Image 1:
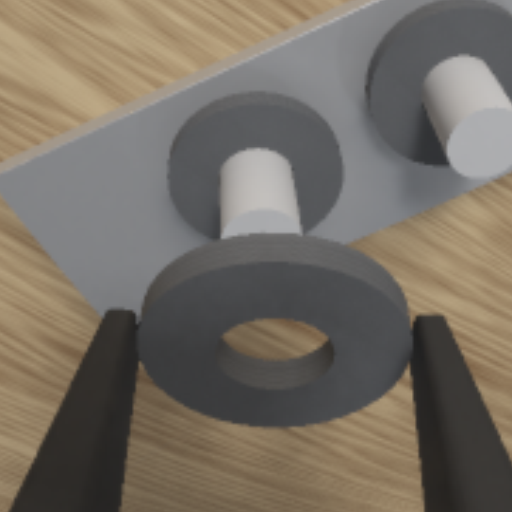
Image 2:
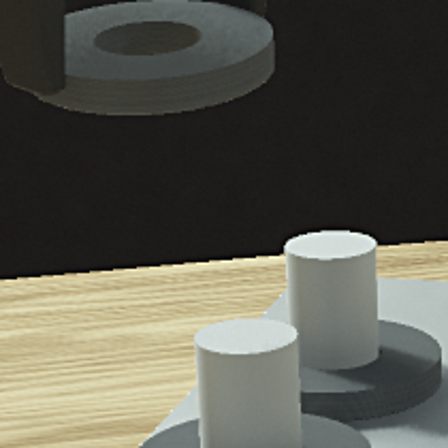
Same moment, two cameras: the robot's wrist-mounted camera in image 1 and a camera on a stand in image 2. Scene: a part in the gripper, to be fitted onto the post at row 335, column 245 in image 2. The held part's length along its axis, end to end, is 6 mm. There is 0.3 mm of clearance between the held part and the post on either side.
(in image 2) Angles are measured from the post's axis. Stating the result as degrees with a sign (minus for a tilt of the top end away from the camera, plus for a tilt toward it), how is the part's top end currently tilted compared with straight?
+7°
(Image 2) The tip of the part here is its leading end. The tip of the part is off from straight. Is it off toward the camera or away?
away
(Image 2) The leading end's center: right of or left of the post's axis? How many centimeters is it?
Left, 1.4 cm
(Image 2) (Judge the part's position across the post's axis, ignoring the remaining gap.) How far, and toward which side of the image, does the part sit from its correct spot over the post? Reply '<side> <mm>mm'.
left 14mm
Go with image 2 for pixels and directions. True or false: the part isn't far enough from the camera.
False
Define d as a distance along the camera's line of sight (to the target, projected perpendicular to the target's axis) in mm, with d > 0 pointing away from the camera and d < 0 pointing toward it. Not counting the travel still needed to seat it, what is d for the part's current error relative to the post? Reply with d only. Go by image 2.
14
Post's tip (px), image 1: x=261, y=241
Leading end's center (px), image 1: x=275, y=325
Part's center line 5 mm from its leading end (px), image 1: x=274, y=349
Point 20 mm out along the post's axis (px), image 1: x=267, y=303
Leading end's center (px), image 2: x=150, y=72
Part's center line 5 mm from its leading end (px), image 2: x=148, y=45
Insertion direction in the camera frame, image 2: [0.04, 0.94, 0.34]
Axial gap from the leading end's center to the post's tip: 4.5 cm
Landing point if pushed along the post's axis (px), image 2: x=165, y=314
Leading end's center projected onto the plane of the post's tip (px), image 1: x=259, y=168
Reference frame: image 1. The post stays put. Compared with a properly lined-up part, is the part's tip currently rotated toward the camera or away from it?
The tip is rotated 4° toward the camera.
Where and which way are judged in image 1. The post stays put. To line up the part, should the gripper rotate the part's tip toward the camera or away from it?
Rotate the tip 4° away from the camera.
